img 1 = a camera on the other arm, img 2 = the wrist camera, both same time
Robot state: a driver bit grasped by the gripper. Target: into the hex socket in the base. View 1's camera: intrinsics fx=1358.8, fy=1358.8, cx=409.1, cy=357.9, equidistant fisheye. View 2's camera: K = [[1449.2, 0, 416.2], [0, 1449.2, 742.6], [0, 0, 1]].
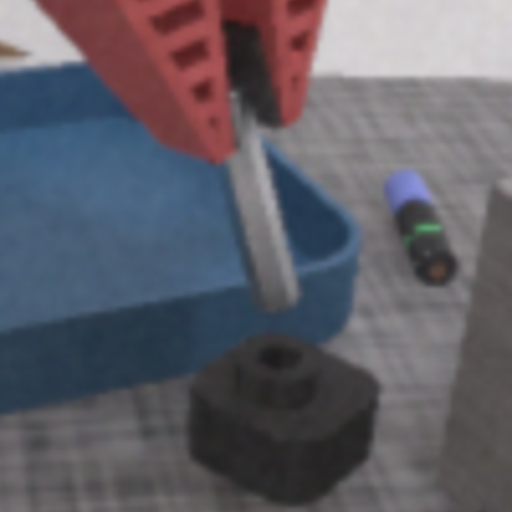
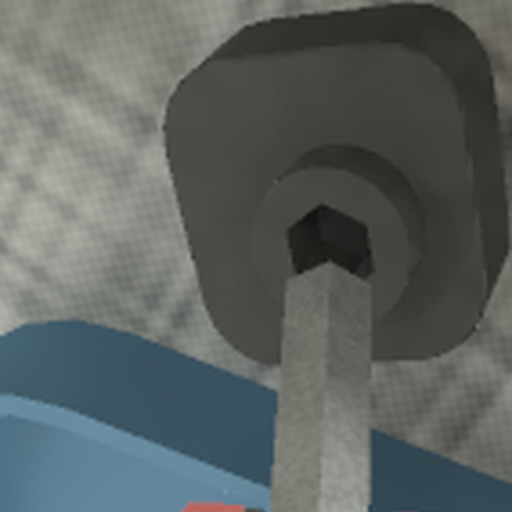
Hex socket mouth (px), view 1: (279, 357)
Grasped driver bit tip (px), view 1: (277, 303)
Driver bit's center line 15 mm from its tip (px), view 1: (258, 230)
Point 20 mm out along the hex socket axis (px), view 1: (289, 263)
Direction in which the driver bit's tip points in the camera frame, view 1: [0.17, 0.82, 0.55]
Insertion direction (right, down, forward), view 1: [-0.14, 0.83, 0.53]
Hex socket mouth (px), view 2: (330, 251)
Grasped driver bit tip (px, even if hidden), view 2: (328, 299)
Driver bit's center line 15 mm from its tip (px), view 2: (323, 413)
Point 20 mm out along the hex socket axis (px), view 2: (270, 339)
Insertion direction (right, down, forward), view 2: [0.21, -0.63, 0.75]
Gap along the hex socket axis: 13.5 mm
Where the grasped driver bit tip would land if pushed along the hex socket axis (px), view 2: (365, 242)
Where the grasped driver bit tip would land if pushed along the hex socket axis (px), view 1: (270, 366)
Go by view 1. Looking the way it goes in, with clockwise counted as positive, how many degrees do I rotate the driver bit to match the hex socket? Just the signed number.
-15
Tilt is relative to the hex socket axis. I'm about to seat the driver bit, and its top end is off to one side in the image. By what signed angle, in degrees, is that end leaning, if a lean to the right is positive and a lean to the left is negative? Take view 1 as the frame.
-18°
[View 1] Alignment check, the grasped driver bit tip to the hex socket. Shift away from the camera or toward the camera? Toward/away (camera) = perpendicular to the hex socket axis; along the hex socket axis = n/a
Away
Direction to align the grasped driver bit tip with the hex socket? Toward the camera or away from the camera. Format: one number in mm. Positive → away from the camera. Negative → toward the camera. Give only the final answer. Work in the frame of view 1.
3.3
